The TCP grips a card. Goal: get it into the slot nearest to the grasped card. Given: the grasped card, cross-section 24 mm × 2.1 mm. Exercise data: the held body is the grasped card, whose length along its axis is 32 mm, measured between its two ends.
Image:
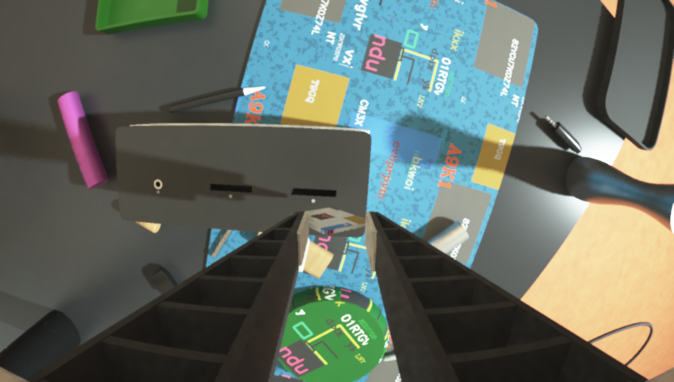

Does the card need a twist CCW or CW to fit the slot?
It needs a 3° twist CW.

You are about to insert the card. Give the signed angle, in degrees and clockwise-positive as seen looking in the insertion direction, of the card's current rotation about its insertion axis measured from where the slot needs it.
-3°

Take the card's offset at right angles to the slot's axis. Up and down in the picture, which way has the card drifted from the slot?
Down

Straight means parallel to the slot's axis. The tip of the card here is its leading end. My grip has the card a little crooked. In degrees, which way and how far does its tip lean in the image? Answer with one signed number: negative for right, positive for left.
34°

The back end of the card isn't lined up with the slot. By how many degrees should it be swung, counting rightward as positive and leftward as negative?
-34°
